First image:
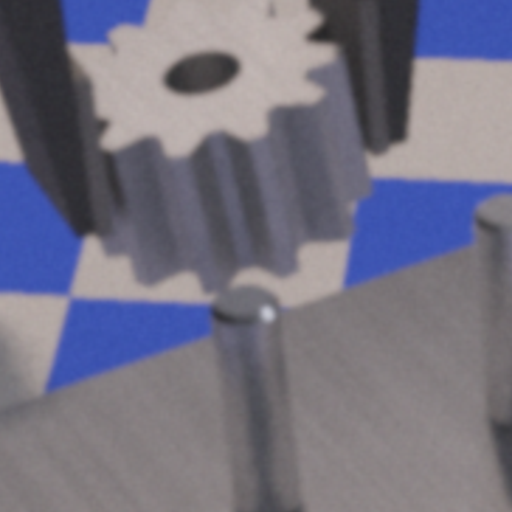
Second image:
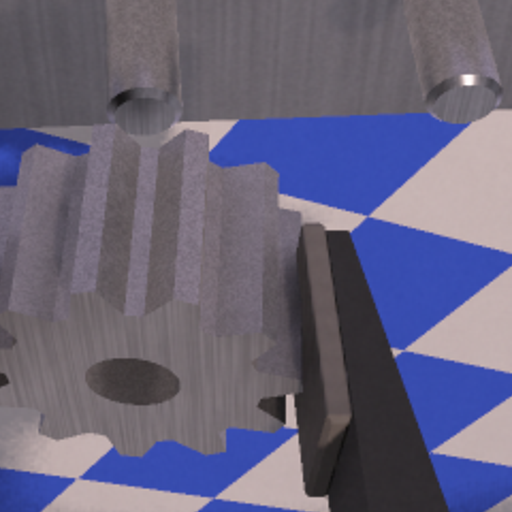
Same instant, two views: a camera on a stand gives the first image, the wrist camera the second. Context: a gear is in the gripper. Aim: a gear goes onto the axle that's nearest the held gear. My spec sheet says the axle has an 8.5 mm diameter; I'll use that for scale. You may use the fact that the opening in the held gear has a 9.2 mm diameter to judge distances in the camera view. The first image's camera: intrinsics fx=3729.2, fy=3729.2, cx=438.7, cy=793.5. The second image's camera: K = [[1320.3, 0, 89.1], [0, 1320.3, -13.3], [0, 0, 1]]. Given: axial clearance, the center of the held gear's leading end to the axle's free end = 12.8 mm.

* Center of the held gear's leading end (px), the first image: (235, 210)
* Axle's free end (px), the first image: (243, 300)
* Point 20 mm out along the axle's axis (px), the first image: (226, 153)
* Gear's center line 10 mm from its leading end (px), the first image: (217, 138)
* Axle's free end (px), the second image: (144, 117)
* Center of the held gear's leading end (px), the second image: (147, 218)
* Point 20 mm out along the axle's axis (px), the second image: (150, 273)
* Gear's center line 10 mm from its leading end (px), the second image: (140, 301)
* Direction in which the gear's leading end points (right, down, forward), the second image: [0.11, -0.72, 0.69]
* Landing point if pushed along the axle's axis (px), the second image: (144, 122)
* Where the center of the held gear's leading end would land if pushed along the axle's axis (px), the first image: (246, 304)

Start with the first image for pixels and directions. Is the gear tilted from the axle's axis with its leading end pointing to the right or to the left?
Right

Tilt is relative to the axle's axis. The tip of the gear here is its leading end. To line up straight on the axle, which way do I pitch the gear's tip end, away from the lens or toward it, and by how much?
Toward the lens, 2°

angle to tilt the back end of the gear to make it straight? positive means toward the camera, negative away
-2°

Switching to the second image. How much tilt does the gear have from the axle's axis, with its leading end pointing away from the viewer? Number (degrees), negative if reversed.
0
